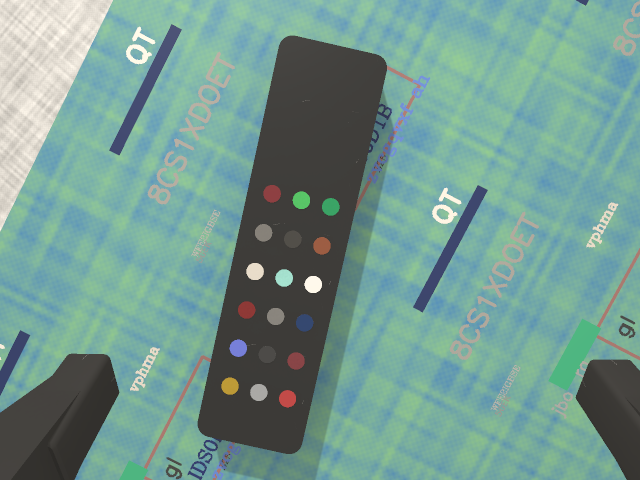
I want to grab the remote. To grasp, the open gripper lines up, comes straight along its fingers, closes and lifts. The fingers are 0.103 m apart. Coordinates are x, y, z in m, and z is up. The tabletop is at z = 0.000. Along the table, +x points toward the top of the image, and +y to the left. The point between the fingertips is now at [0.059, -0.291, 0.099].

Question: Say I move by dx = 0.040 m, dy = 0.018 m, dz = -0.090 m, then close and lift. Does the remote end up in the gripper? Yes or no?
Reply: Yes

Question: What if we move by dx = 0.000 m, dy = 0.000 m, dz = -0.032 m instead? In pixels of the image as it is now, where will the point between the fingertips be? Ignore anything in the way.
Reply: [342, 338]

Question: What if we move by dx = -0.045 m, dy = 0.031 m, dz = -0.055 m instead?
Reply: [250, 447]

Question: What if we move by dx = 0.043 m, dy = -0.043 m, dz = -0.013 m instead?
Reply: [522, 187]

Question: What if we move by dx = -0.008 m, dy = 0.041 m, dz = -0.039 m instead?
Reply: [207, 358]

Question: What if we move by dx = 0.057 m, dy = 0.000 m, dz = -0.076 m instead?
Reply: [336, 162]

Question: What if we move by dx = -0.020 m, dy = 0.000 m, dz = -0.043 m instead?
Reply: [339, 391]
